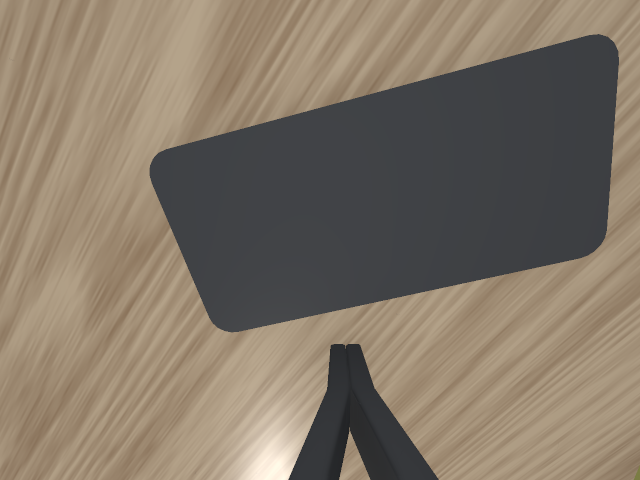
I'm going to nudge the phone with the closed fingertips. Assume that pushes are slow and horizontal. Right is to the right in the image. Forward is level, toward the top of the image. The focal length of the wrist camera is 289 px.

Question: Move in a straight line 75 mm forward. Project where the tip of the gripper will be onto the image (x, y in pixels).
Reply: (350, 193)

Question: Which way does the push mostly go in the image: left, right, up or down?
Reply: up

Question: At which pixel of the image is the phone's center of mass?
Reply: (382, 204)

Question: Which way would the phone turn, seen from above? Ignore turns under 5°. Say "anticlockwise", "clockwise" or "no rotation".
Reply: clockwise
